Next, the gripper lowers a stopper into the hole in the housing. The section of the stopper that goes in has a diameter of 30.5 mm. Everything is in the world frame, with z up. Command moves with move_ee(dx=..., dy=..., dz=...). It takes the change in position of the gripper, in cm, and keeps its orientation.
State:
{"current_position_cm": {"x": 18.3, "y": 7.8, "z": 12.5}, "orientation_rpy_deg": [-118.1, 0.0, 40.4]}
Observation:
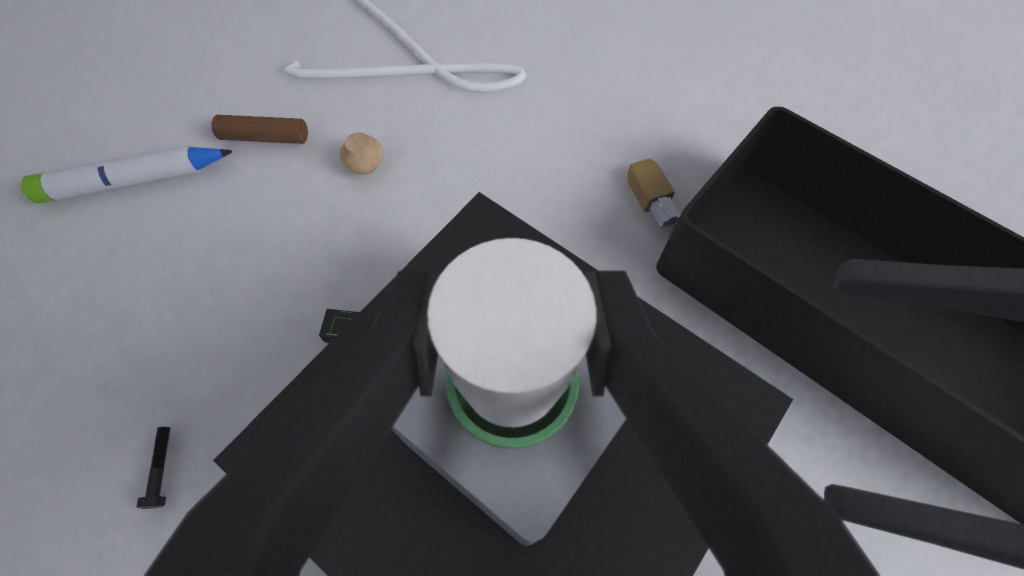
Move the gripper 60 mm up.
move_ee(dx=0.0, dy=0.0, dz=6.0)
